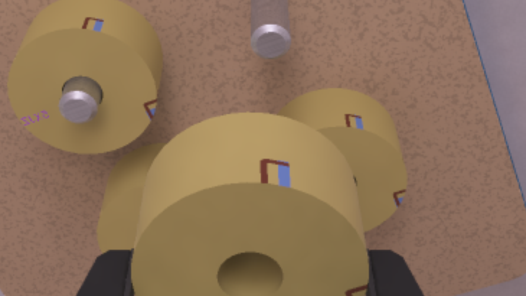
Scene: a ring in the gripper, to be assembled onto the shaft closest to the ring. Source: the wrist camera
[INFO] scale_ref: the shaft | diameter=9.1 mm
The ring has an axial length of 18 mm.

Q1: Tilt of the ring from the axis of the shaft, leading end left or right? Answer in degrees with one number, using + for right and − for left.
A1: 0

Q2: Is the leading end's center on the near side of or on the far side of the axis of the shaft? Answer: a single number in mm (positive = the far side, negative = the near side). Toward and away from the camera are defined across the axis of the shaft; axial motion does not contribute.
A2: -1.4

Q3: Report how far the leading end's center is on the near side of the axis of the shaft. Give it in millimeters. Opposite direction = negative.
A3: 1.4

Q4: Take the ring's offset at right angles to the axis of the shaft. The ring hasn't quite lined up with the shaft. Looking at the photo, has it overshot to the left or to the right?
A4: It has overshot to the left.

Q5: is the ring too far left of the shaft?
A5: yes
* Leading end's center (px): (250, 200)
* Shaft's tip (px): (270, 44)
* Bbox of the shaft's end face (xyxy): [256, 31, 285, 57]
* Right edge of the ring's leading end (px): (356, 197)
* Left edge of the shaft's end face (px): (256, 45)
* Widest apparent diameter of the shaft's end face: 29 px
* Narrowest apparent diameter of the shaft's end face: 26 px
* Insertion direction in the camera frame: [0.00, -0.48, 0.87]

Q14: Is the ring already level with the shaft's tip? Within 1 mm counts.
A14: No
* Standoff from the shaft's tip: 55.2 mm
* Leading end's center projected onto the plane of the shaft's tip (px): (250, 39)
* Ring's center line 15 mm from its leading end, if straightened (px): (250, 263)
